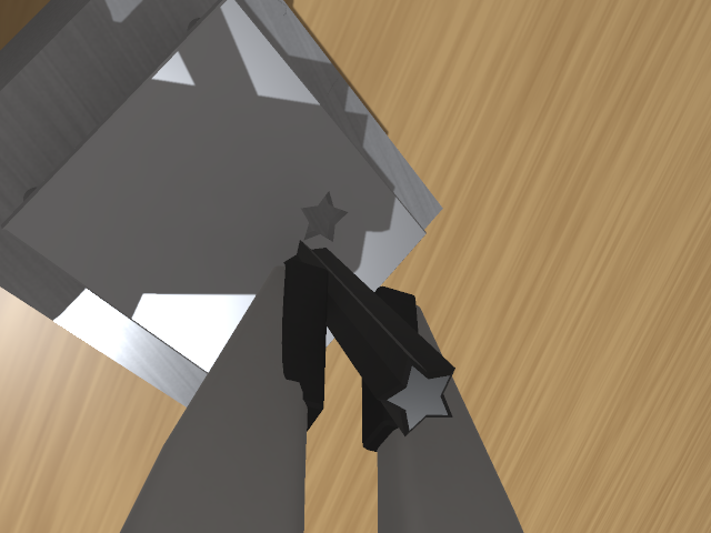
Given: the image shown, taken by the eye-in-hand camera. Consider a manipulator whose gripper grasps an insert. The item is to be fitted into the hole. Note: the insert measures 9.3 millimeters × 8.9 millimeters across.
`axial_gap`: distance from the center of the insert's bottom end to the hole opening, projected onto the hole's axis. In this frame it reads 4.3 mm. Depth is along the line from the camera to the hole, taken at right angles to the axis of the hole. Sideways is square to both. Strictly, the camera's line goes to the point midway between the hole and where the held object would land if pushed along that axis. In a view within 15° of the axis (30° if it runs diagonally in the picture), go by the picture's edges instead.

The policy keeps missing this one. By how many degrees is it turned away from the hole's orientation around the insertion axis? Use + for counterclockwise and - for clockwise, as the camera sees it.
26.6°
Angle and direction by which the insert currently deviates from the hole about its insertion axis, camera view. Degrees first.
26.6° counterclockwise
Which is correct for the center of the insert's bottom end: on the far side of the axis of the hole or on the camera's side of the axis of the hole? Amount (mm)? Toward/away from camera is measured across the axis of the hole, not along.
camera's side, 0.4 mm
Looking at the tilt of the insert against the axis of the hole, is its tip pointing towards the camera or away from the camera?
away
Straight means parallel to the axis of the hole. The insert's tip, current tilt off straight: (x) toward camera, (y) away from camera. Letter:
y
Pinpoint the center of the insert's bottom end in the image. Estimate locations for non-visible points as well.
(306, 261)
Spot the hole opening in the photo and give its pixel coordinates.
(323, 218)
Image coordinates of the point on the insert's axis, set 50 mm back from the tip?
(366, 332)
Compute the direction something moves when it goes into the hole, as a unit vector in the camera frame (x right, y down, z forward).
[-0.52, -0.35, 0.78]
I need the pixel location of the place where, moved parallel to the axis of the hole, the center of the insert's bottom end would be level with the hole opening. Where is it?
(297, 254)
